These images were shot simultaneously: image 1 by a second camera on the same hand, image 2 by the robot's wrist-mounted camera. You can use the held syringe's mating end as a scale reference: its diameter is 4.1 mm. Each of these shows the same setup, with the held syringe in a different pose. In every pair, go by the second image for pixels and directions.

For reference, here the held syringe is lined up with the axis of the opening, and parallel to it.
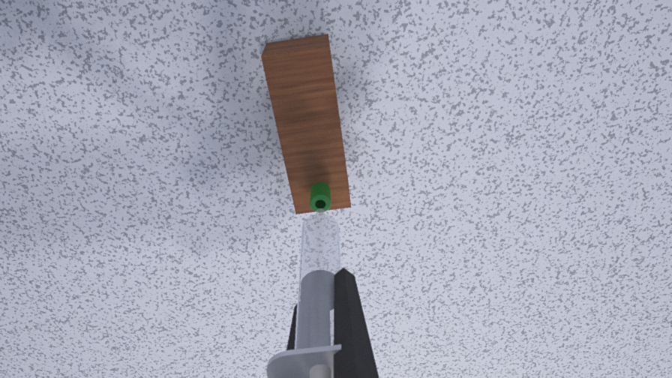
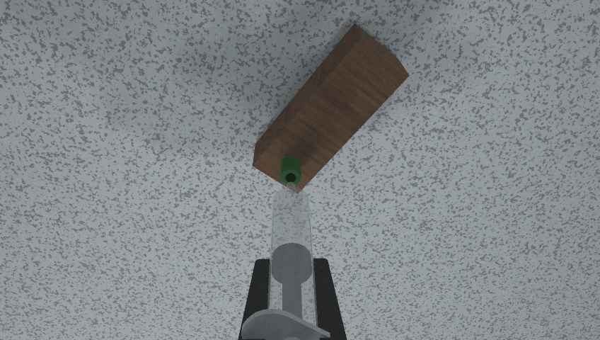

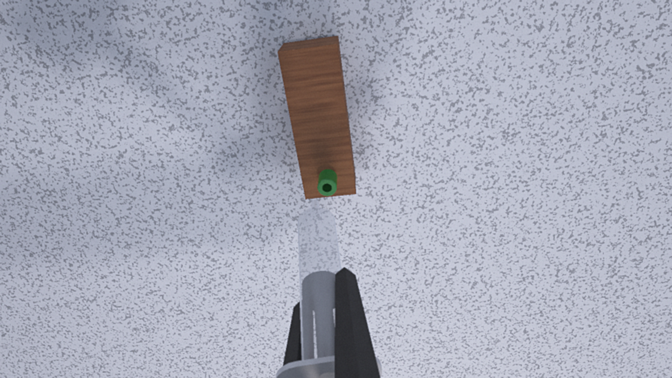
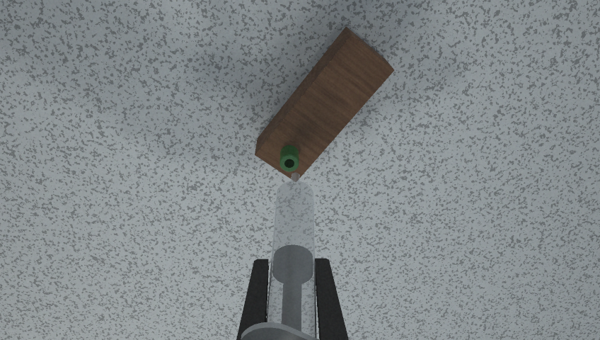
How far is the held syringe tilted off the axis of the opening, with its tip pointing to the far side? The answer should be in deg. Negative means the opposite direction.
-11
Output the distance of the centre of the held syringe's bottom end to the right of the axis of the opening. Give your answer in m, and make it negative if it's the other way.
0.003
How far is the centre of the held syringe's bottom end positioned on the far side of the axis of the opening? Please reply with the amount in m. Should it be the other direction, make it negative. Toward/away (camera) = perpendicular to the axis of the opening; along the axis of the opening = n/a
-0.008
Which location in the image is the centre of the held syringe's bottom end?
(295, 175)
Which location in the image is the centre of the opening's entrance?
(289, 163)
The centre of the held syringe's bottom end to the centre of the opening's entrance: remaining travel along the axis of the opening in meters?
0.026 m
